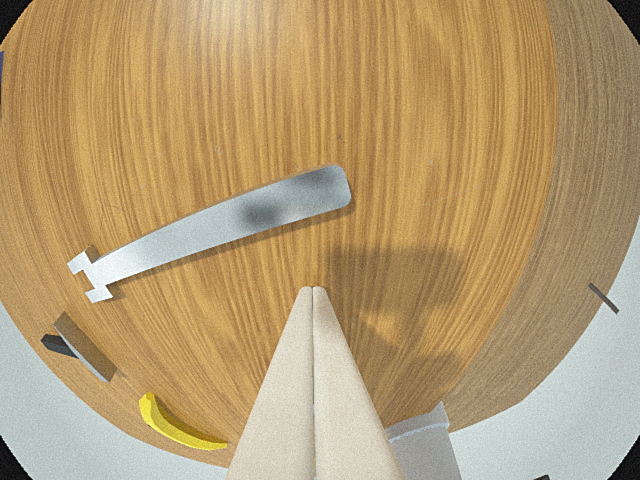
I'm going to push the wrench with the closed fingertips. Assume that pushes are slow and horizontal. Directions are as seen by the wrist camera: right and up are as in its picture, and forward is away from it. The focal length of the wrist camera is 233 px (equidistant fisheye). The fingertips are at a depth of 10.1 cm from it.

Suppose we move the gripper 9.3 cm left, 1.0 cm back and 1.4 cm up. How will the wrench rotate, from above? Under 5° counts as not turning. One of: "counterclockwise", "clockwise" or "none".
none

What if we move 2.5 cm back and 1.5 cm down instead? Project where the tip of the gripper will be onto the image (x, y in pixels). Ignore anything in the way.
[310, 346]

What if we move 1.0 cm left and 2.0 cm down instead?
[290, 331]

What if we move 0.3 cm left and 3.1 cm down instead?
[305, 352]
